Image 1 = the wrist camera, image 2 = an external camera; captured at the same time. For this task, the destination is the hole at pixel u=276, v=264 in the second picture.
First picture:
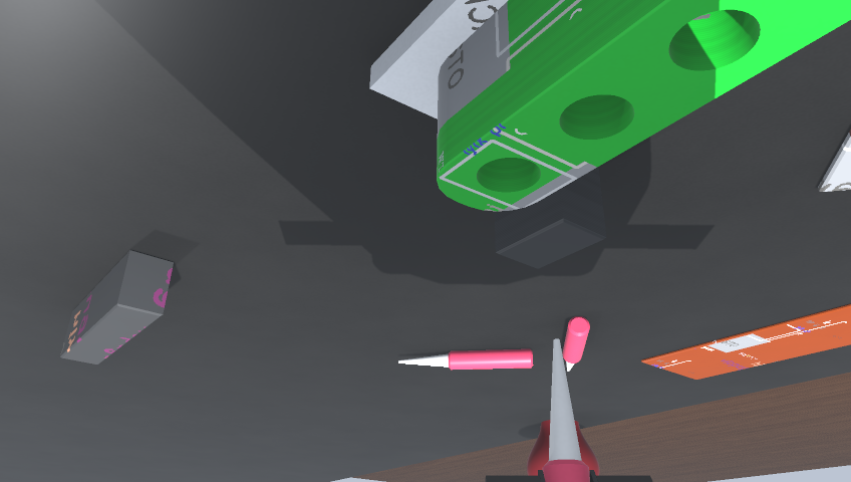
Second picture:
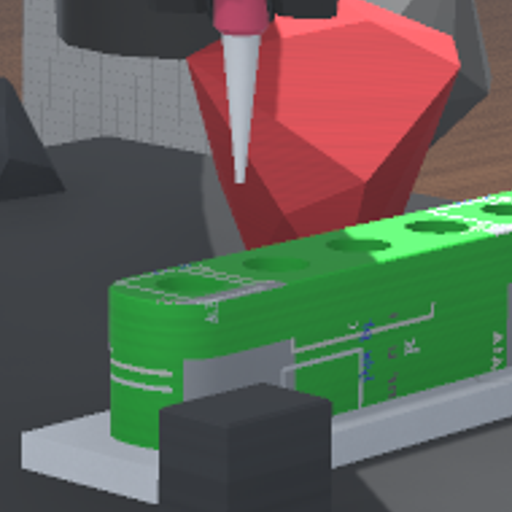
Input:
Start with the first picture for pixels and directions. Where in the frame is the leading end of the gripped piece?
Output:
(556, 339)
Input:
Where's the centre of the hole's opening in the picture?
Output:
(596, 118)
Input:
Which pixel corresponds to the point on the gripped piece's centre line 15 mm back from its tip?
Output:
(561, 412)
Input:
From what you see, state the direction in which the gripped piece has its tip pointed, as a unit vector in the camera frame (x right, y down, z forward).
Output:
[0.02, -0.89, 0.46]
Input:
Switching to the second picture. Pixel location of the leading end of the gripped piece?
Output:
(240, 182)
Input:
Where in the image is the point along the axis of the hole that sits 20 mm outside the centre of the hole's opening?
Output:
(277, 151)
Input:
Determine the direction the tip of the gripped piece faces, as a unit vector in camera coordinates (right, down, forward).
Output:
[0.00, 0.96, 0.27]
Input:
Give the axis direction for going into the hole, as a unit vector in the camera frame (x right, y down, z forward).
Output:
[0.00, 0.96, 0.27]
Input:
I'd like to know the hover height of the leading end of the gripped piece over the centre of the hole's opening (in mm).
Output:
23 mm
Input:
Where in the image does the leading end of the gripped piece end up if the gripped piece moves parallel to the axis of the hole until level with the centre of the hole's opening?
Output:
(239, 321)
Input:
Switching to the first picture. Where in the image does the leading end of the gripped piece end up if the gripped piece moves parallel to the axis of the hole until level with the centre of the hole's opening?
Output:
(549, 240)
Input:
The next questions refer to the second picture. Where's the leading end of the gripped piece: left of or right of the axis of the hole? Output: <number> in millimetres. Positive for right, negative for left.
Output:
-6
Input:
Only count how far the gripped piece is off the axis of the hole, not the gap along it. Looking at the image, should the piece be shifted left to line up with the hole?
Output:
No
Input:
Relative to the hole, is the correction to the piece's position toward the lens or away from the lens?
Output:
Away from the lens
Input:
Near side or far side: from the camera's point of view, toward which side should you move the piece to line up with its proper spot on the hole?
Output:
Far side
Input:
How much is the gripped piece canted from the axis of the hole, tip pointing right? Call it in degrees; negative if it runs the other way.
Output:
0
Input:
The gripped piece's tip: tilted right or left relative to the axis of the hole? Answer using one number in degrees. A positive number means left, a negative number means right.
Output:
0
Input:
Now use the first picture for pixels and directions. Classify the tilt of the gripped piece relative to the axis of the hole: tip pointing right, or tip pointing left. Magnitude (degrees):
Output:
0°
